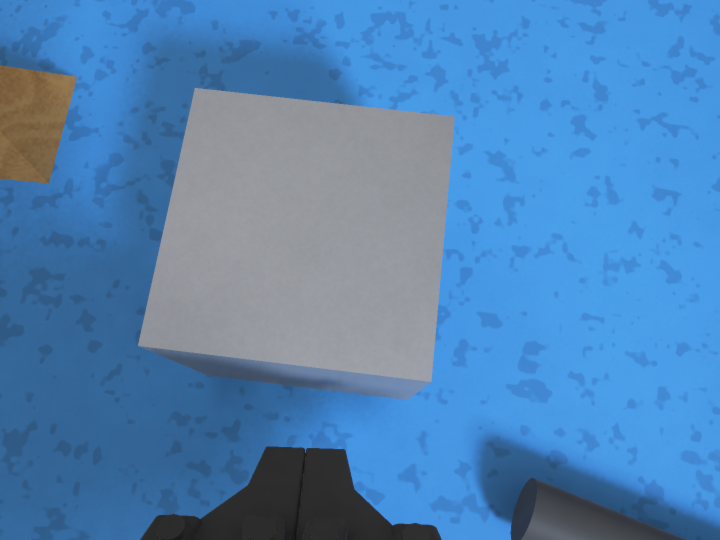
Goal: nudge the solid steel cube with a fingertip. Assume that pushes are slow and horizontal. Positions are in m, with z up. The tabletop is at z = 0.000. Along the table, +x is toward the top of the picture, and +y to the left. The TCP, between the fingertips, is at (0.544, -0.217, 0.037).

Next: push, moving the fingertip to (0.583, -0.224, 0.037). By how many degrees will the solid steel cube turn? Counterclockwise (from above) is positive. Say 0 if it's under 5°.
8
